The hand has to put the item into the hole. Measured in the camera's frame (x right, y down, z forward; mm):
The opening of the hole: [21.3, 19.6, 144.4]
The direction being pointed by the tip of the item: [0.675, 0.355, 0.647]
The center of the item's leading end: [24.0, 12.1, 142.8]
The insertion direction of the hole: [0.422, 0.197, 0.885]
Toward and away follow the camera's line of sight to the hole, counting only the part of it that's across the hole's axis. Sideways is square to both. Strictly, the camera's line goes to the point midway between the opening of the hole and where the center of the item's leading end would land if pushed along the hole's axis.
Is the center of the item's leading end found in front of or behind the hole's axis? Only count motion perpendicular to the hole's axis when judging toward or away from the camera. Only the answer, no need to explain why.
in front

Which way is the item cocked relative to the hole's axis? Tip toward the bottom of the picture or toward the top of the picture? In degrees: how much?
4° down

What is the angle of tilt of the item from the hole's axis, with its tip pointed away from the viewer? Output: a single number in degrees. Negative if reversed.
-22

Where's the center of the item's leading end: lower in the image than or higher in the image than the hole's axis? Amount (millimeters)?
7.9 mm higher
